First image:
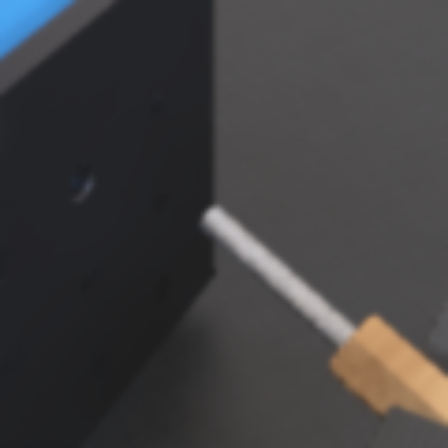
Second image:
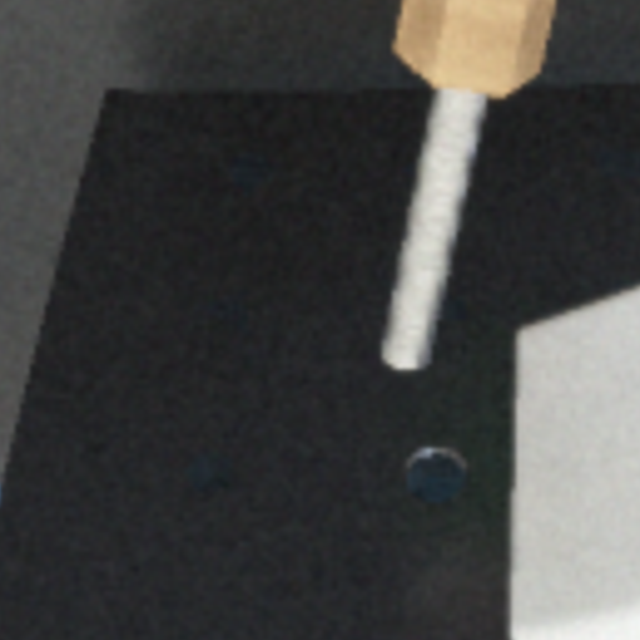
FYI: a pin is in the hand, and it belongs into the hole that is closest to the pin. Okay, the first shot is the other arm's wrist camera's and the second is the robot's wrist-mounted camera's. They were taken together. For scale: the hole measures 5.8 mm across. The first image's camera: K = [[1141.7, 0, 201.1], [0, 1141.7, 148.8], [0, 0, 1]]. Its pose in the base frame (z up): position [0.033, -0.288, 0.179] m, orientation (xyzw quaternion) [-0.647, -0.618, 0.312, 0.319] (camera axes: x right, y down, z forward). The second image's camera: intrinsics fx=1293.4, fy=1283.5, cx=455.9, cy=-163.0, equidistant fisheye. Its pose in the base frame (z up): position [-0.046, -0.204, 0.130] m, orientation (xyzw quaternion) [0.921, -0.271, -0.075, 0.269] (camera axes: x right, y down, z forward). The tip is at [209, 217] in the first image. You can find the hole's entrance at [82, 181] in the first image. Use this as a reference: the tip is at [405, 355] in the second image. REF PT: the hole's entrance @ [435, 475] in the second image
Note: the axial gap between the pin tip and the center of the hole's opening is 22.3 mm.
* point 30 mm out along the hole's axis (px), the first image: [248, 240]
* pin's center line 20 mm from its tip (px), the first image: [306, 303]
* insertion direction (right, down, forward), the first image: [-0.87, -0.28, 0.39]
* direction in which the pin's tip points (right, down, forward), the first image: [-0.72, -0.62, 0.32]
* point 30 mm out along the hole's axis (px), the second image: [423, 303]
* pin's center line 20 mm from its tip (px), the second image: [446, 162]
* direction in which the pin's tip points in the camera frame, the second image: [-0.18, 0.95, 0.24]
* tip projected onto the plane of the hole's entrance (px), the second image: [416, 475]
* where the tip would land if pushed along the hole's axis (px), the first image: [88, 174]

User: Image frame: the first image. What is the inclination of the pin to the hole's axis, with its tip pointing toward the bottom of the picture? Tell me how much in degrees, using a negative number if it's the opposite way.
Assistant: -21

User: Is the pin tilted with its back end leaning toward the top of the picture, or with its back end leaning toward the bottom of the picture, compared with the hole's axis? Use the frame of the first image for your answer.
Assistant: down

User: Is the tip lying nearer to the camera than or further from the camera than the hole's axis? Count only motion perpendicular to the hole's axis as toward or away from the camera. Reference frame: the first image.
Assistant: further

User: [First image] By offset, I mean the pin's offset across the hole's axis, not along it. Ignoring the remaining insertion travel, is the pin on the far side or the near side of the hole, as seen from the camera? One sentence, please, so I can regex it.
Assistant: It is on the far side.

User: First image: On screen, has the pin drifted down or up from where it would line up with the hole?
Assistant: Up

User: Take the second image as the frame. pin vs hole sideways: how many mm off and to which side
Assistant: 1.9 mm, left

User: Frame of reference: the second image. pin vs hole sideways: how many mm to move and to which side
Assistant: 1.9 mm, right
